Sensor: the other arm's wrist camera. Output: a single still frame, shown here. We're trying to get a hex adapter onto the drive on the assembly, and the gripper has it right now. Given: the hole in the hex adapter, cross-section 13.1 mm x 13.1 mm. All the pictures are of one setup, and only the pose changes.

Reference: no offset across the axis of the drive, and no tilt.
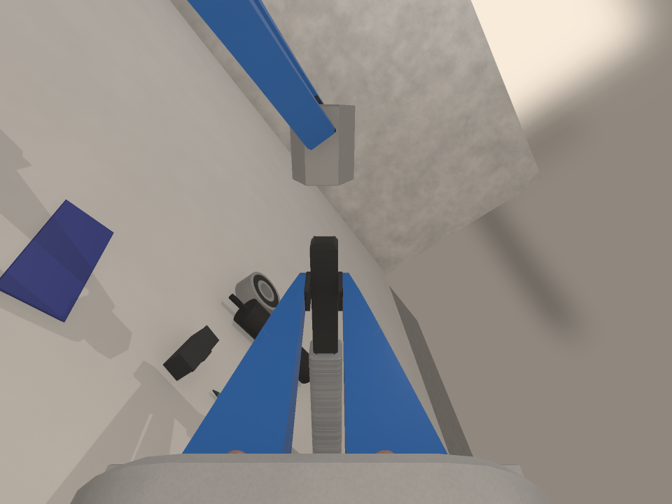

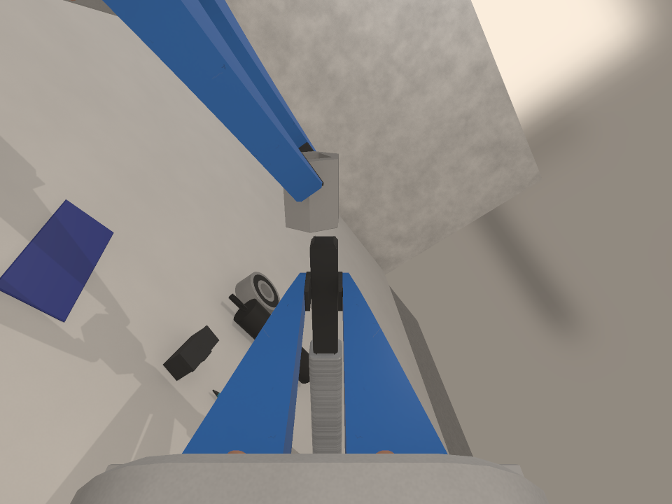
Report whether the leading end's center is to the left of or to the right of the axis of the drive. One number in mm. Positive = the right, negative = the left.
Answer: -4.8

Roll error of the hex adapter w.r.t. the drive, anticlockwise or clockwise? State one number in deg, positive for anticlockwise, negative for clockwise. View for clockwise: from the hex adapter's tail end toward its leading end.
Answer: 28

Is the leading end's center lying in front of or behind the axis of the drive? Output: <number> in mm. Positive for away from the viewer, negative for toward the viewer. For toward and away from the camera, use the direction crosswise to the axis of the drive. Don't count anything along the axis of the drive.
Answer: 0.5

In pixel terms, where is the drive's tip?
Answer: [324, 239]

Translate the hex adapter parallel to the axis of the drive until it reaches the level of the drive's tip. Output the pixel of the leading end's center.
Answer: [313, 239]

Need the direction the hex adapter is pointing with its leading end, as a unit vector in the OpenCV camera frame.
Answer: [0.00, 0.91, 0.41]

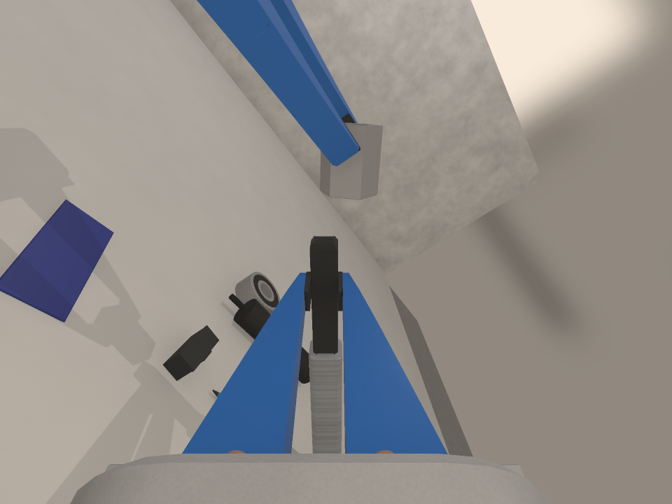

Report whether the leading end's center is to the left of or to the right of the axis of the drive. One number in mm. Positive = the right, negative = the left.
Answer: 11.0

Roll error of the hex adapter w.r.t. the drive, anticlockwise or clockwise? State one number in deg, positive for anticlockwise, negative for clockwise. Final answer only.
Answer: -9

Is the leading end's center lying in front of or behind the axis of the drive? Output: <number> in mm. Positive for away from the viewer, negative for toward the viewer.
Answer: 6.3

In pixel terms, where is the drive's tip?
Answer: [324, 239]

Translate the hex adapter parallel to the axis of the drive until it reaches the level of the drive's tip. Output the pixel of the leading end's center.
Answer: [347, 234]

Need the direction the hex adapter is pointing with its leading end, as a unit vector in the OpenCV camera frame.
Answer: [-0.04, 0.93, 0.38]

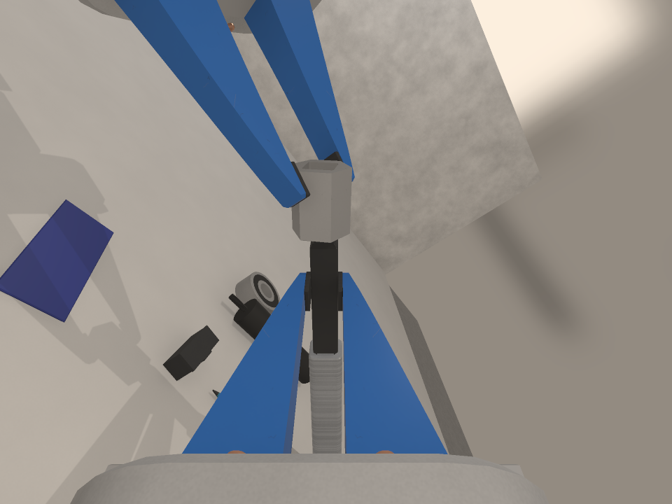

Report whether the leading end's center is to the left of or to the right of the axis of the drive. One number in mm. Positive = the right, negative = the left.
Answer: -1.4

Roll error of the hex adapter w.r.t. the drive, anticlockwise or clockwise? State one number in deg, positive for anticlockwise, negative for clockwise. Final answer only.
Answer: -9

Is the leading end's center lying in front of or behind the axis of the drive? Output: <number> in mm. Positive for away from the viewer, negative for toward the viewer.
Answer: -2.2

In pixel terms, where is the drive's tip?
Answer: [324, 239]

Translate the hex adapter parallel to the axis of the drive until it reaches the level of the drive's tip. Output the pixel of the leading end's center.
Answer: [321, 241]

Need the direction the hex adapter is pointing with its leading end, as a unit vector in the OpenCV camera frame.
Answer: [-0.02, 0.90, 0.44]

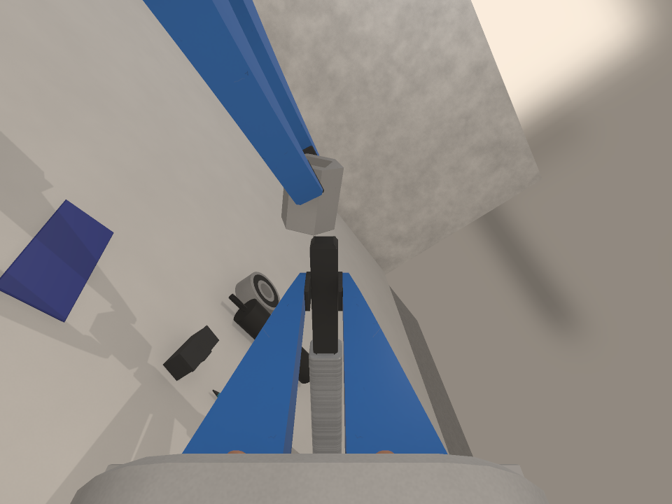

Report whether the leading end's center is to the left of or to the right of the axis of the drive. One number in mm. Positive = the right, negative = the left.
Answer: -7.5

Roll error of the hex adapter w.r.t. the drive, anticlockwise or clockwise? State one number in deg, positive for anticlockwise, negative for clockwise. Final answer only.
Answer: -13

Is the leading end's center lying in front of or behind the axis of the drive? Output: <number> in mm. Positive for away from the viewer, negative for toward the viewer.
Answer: 7.2

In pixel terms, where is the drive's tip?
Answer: [324, 239]

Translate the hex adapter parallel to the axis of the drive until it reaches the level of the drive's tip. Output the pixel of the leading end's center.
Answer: [307, 234]

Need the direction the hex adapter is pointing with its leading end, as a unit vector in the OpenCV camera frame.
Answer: [-0.14, 0.87, 0.46]

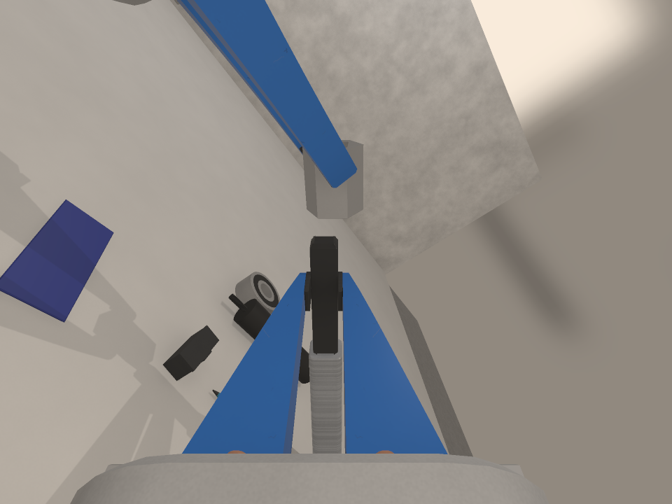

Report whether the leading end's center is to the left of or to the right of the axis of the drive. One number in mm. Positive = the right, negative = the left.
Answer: 5.0

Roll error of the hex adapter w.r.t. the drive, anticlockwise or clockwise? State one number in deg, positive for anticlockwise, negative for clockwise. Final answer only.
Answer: -4

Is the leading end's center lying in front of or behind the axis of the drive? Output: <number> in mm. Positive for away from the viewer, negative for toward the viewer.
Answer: 6.8

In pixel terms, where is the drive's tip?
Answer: [324, 239]

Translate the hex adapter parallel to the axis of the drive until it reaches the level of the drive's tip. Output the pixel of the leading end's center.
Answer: [334, 234]

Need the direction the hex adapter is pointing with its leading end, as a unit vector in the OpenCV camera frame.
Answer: [0.03, 0.89, 0.45]

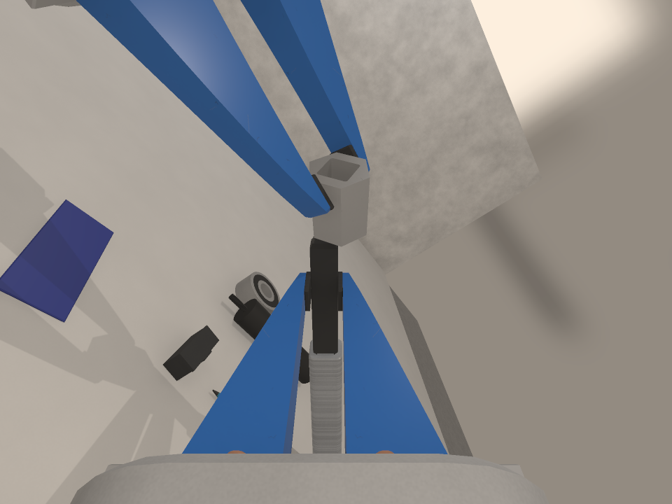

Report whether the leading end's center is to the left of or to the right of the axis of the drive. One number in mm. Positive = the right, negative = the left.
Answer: 6.9

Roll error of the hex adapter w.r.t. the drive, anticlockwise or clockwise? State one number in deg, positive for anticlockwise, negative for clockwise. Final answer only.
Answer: -27

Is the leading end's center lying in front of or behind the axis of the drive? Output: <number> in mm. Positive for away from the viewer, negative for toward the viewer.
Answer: -2.7

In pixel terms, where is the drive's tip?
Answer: [324, 239]

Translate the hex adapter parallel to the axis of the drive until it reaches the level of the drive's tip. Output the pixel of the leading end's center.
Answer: [339, 241]

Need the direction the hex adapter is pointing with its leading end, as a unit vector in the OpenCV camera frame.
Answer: [0.01, 0.71, 0.70]

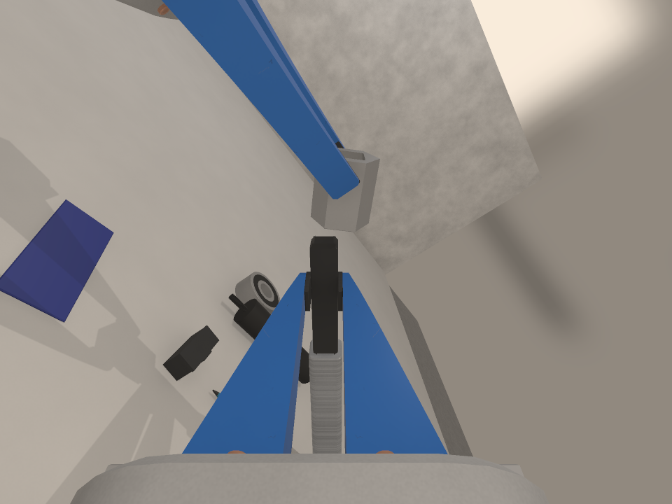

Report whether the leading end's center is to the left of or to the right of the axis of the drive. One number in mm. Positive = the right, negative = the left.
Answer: 7.1

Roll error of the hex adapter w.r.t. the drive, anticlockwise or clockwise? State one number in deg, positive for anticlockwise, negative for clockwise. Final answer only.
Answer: 0

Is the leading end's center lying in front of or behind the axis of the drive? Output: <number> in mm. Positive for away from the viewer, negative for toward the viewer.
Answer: -0.2

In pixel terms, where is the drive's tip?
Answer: [324, 239]

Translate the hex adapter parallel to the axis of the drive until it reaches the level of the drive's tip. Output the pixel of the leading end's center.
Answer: [339, 239]

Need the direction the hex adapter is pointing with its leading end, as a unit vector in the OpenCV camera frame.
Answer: [-0.12, 0.88, 0.46]
